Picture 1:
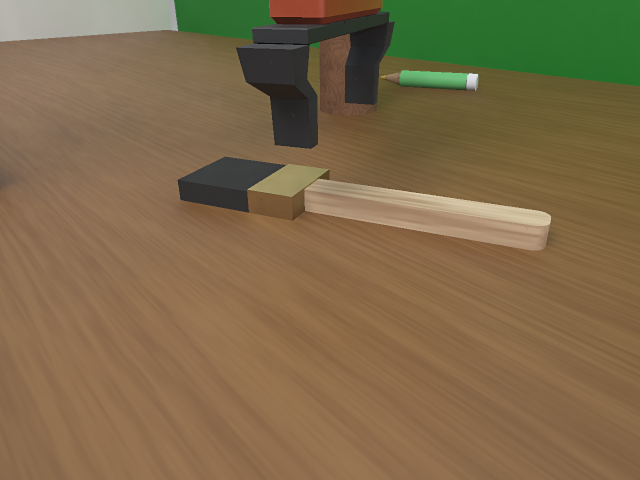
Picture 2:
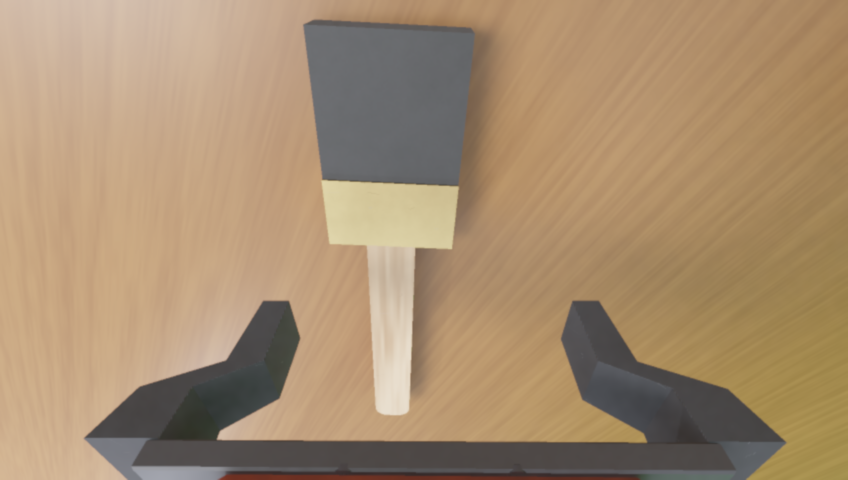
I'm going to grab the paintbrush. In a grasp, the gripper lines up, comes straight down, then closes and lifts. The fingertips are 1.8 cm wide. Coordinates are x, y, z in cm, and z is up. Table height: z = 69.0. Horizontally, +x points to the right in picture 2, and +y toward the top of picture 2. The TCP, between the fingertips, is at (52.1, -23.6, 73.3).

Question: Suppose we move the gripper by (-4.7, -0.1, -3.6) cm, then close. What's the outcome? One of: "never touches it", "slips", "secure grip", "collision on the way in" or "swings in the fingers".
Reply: collision on the way in

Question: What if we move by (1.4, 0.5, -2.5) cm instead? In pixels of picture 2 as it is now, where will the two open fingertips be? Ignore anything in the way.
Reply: (349, 260) and (587, 259)

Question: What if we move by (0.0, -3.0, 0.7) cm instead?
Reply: (306, 394) and (552, 395)

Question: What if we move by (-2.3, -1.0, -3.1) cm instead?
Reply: (265, 277) and (480, 277)

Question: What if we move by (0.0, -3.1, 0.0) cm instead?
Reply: (312, 378) and (547, 379)

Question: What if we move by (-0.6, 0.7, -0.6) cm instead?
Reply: (279, 290) and (547, 290)

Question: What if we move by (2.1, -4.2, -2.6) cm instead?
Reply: (379, 341) and (576, 342)

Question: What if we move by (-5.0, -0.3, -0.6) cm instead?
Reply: (155, 312) and (409, 312)
